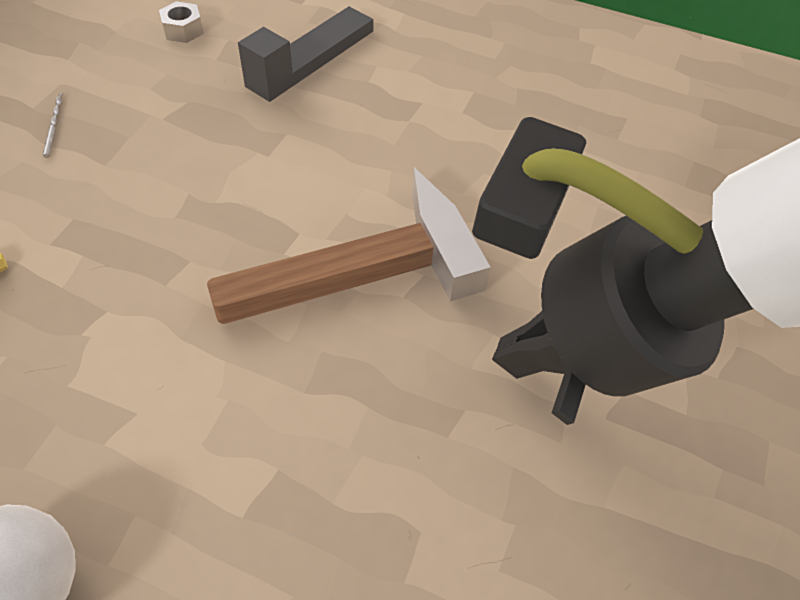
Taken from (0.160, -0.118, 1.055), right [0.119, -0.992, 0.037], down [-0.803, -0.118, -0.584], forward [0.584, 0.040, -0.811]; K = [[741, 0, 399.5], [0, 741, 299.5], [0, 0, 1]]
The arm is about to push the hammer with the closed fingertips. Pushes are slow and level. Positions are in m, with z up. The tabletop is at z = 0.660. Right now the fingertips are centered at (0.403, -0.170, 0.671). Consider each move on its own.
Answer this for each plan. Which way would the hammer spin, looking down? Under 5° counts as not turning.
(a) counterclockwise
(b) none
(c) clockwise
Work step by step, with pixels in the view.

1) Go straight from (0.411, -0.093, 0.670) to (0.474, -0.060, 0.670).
Center of mass: (435, 242)
Path: (385, 333) to (348, 250)
Looking along the push, its line passes 0.056 m left of the center of mass.
Pushing on the left turns it clockwise.
Answer: c

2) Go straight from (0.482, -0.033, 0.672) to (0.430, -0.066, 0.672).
Center of mass: (435, 242)
Path: (311, 233) to (347, 300)
Looking along the push, its line passes 0.073 m right of the center of mass.
Pushing on the right turns it counterclockwise.
Answer: a

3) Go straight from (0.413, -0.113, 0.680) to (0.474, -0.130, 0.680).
Center of mass: (435, 242)
Path: (419, 324) to (454, 250)
Looking along the push, its line passes 0.016 m right of the center of mass.
Pushing on the right turns it counterclockwise.
Answer: a

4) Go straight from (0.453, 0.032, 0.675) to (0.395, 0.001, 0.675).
Center of mass: (435, 242)
Path: (205, 252) to (228, 331)
Looking along the push, its line passes 0.147 m right of the center of mass.
Pushing on the right turns it counterclockwise.
Answer: a

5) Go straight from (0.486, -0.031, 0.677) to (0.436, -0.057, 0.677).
Center of mass: (435, 242)
Path: (309, 224) to (335, 287)
Looking along the push, its line passes 0.076 m right of the center of mass.
Pushing on the right turns it counterclockwise.
Answer: a

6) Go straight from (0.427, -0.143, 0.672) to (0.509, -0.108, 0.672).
Center of mass: (435, 242)
Path: (467, 319) to (425, 217)
The line of the push goes through the center of mass.
That leaves almost no lever to turn it.
Answer: b

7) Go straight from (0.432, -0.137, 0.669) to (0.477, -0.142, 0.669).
Center of mass: (435, 242)
Path: (458, 314) to (470, 261)
Looking along the push, its line passes 0.026 m right of the center of mass.
Pushing on the right turns it counterclockwise.
Answer: a
